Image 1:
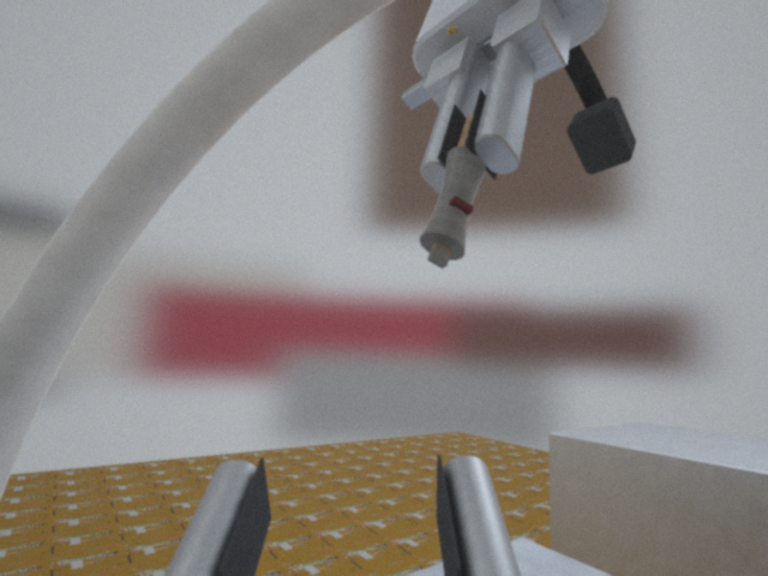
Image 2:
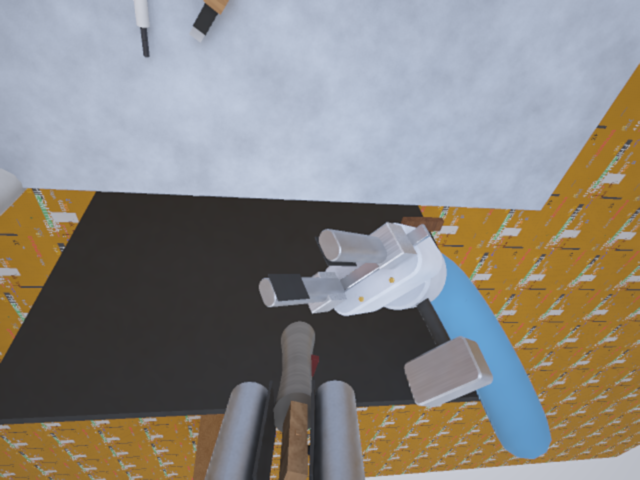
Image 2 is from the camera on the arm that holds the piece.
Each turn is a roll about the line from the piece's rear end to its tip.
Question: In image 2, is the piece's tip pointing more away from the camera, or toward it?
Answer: Away
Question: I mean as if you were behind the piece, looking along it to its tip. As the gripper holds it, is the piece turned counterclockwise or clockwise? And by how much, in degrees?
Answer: Clockwise, 19°
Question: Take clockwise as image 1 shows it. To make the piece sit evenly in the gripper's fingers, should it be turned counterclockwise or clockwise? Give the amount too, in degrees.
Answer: Clockwise, 19°
